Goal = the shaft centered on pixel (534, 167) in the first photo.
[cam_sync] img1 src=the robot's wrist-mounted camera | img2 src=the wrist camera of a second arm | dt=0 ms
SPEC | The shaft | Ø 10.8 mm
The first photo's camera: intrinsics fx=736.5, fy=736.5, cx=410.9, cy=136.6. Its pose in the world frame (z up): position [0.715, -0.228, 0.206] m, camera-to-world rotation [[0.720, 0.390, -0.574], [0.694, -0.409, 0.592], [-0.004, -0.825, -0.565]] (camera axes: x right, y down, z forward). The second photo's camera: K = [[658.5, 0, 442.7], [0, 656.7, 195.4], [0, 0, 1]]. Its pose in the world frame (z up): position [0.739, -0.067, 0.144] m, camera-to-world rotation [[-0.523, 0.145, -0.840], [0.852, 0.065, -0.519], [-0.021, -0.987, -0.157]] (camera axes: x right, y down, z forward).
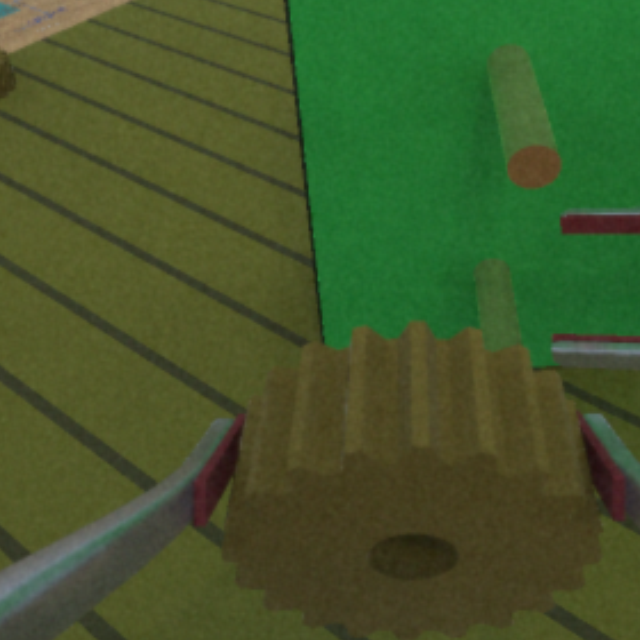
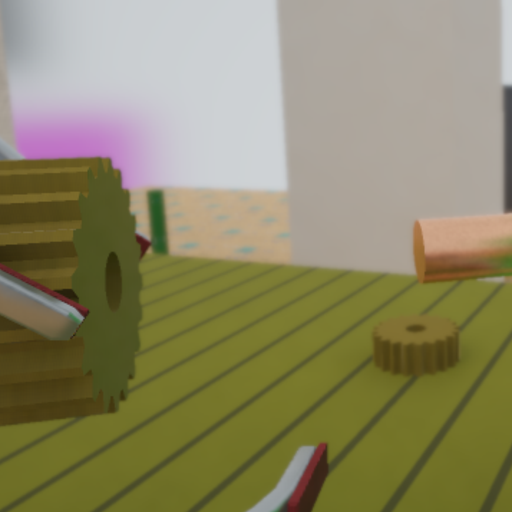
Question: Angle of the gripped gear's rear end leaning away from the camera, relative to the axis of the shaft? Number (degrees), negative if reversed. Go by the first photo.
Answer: 0
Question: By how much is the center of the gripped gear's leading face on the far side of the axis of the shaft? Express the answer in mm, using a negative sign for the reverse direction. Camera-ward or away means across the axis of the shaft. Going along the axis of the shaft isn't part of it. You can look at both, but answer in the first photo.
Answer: 4.1
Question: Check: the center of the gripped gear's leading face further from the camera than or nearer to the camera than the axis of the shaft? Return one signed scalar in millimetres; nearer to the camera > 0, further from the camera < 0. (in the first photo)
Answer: -4.1
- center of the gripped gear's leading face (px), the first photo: [411, 433]
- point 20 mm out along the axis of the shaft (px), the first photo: [551, 235]
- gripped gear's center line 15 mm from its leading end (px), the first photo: [412, 539]
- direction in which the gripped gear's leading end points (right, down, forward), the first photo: [-0.01, -0.57, 0.82]
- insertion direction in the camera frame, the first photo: [-0.01, -0.57, 0.82]
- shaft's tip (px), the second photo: [418, 251]
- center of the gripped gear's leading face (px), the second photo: [113, 282]
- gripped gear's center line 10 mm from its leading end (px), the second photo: [54, 286]
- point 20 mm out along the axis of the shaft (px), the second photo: [295, 260]
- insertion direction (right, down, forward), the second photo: [0.97, -0.06, 0.22]
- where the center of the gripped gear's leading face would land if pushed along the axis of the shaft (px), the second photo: [396, 260]
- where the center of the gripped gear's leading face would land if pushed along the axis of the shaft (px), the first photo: [408, 198]
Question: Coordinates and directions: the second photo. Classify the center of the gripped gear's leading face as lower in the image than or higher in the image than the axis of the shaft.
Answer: lower
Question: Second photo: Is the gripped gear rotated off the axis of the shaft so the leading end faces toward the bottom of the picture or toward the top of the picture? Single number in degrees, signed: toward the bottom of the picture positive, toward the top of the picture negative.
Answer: 0
